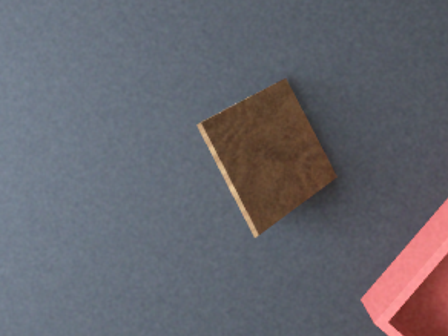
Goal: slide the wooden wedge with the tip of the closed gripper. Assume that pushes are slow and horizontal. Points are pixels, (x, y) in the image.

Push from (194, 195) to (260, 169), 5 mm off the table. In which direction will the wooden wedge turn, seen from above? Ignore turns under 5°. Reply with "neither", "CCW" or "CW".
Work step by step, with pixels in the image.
In the image, it goes mostly right.
The center of mass is at (258, 157).
The push's line passes below the center of mass.
Pushing right, below the center of mass, turns it counterclockwise.
Answer: CCW
